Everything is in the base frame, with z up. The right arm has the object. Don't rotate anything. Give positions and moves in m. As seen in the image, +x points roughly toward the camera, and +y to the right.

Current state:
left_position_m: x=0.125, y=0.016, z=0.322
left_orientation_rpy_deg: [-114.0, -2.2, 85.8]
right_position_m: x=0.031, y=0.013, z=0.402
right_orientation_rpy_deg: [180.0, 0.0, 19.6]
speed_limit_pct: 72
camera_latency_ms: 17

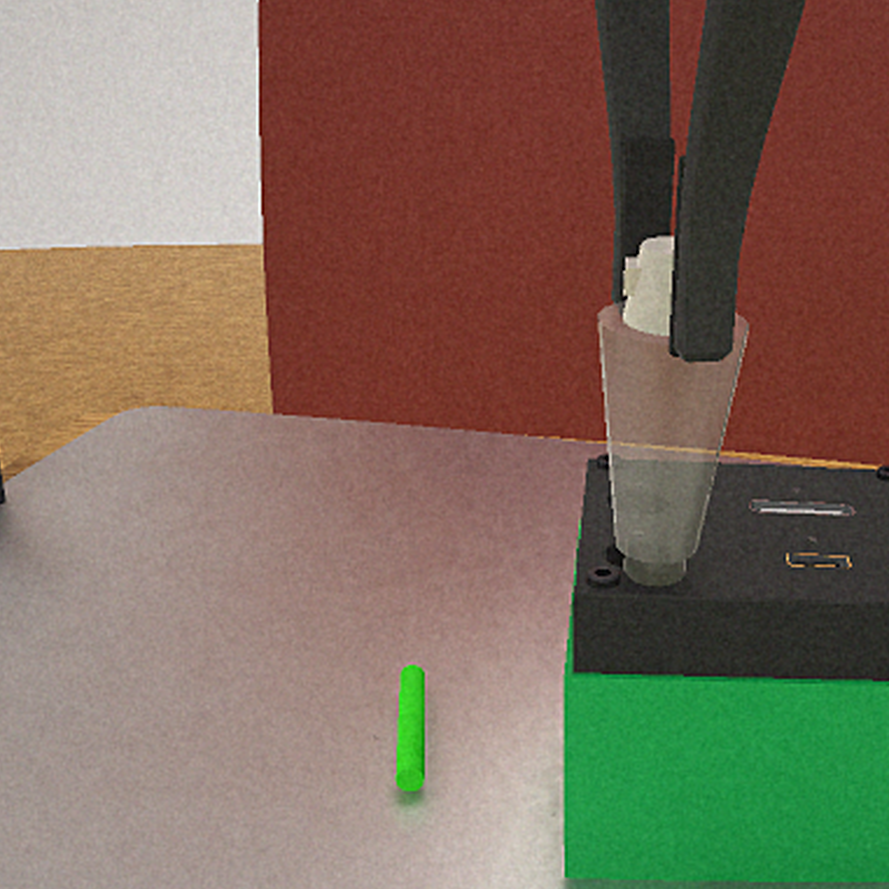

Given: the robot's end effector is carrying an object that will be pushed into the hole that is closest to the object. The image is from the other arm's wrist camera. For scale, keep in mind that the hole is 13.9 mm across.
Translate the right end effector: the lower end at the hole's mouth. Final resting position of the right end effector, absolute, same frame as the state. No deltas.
x=0.022, y=0.010, z=0.401
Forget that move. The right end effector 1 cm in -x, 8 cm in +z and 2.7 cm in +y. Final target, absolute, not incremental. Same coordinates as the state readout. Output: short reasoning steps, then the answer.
Now at x=0.031, y=0.013, z=0.402
Move by x=-0.010, y=0.027, z=0.080
x: 0.031 - 0.010 = 0.021
y: 0.013 + 0.027 = 0.040
z: 0.402 + 0.080 = 0.482
Answer: x=0.021, y=0.040, z=0.482
